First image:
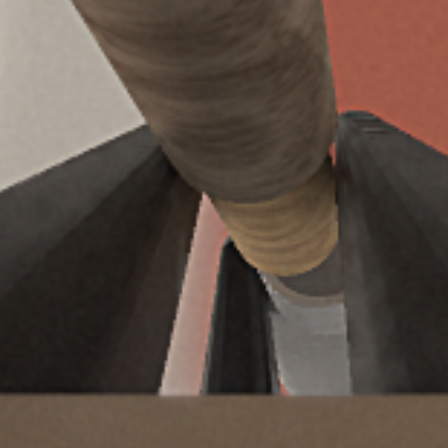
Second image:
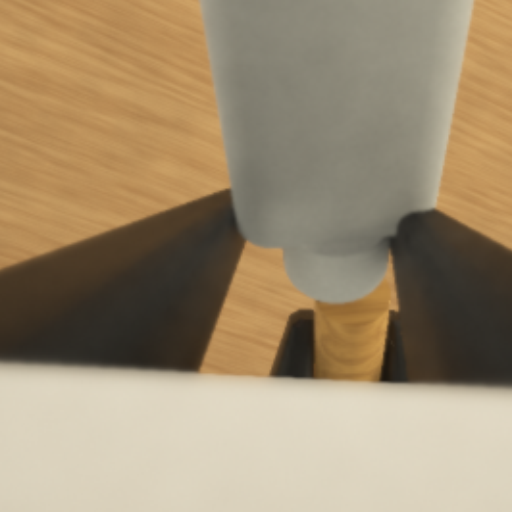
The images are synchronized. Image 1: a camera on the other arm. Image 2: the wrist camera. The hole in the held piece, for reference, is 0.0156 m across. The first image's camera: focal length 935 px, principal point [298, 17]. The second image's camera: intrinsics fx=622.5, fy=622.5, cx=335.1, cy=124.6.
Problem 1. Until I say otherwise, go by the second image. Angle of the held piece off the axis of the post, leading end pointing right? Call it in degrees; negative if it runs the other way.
0.9

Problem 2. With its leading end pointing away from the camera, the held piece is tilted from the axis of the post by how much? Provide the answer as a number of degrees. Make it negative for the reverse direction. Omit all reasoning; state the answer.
4.7
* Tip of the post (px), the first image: [286, 219]
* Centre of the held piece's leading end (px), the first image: [319, 240]
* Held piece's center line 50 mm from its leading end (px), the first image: [346, 333]
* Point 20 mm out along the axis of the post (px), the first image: [300, 257]
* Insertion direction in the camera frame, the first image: [-0.09, -0.47, -0.88]
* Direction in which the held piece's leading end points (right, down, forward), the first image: [-0.12, -0.54, -0.83]
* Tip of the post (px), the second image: [352, 292]
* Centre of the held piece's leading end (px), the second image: [336, 257]
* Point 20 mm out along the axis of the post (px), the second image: [358, 221]
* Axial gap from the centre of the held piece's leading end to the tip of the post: 10.7 mm
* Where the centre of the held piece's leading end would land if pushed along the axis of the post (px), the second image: [334, 293]
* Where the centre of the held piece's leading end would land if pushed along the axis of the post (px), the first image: [313, 218]

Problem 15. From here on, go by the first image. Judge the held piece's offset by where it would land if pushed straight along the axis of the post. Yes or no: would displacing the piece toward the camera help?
No
